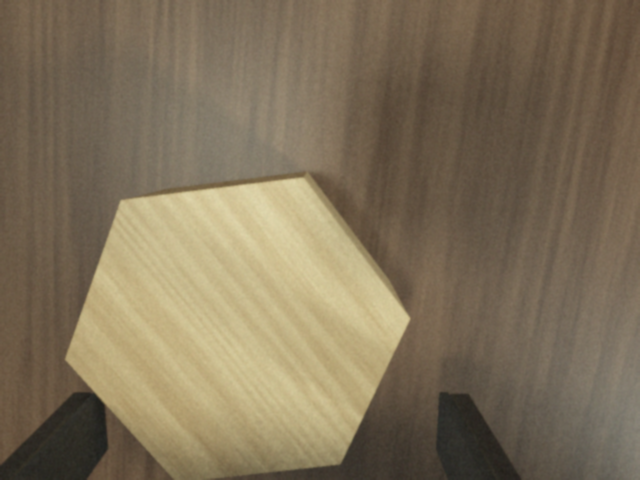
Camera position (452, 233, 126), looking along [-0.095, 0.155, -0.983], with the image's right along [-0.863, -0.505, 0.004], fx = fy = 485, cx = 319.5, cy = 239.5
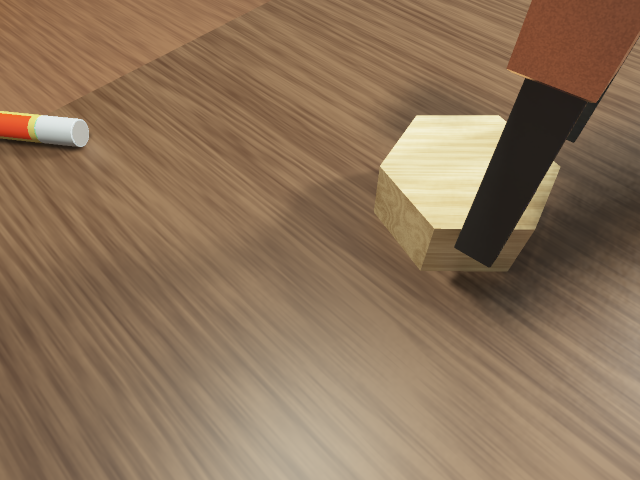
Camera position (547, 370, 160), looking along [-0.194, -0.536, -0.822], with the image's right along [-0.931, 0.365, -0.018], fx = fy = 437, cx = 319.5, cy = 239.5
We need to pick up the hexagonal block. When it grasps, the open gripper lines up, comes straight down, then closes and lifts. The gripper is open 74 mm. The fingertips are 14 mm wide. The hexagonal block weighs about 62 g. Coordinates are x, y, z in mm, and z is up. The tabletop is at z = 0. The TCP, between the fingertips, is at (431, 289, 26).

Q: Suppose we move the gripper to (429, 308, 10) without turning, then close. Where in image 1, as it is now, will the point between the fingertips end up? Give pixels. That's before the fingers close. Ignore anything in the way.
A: (248, 449)

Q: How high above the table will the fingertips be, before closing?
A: 10 mm

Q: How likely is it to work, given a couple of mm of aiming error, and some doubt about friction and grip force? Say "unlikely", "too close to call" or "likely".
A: unlikely
